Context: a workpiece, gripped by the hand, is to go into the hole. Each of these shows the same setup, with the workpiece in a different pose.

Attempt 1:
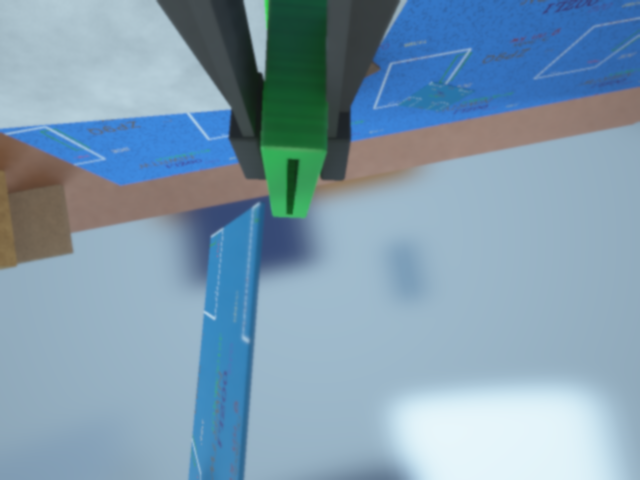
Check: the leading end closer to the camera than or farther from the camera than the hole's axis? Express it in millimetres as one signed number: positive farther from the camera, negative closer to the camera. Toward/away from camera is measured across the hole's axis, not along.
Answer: -9.7
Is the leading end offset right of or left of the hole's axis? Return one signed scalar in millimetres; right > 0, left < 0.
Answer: -14.3
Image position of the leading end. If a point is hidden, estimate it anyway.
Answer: [230, 223]
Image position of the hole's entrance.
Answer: [291, 194]
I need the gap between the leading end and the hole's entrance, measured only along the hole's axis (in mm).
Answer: 10.1

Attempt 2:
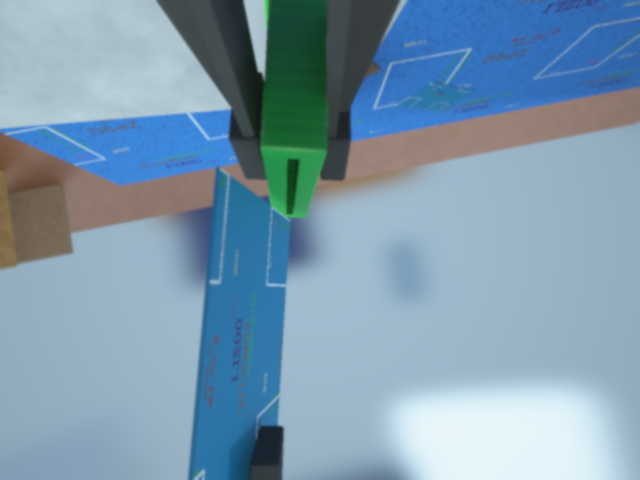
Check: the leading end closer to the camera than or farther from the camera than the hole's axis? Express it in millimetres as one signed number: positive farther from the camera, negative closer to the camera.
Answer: 1.3
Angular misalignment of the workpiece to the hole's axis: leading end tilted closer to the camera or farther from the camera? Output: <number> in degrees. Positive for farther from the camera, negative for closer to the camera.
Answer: 0
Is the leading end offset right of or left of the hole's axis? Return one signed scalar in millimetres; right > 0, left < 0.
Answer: -7.2
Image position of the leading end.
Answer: [263, 200]
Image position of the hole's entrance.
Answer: [291, 194]
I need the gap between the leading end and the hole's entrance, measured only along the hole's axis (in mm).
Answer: 1.6

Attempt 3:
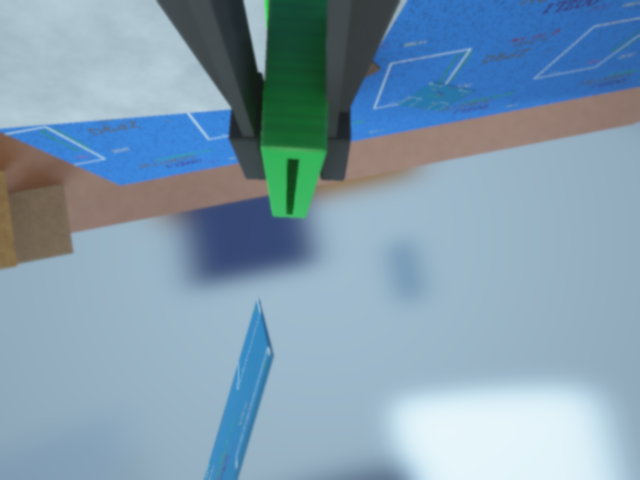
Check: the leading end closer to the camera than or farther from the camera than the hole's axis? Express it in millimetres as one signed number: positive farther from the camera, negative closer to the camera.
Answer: 3.1
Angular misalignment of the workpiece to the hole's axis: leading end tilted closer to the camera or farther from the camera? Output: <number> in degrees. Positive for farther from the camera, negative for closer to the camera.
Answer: -8
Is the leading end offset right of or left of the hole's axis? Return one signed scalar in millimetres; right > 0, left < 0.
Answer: -5.8
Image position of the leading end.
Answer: [263, 318]
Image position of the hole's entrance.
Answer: [291, 194]
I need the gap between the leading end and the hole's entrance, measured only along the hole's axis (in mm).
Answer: 32.3

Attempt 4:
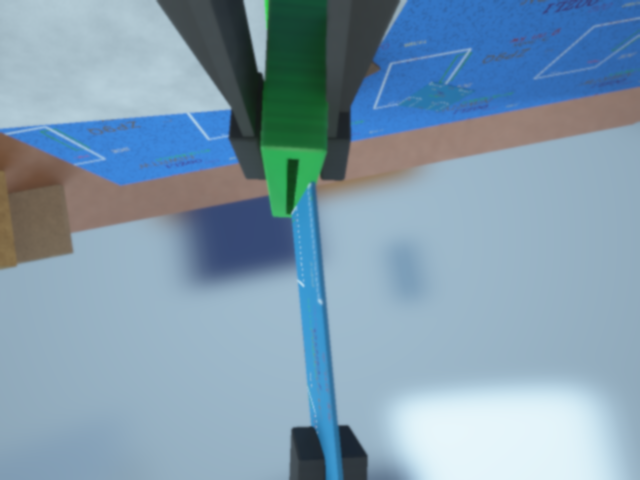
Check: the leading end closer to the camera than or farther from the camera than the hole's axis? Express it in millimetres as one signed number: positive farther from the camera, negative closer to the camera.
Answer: -3.6
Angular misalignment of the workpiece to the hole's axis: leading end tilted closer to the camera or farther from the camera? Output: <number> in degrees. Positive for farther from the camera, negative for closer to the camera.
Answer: -6
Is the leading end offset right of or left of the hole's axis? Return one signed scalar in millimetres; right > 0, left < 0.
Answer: 2.4
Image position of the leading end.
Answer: [300, 201]
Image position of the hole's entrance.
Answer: [291, 194]
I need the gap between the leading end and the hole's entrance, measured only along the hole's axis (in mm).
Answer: 2.5
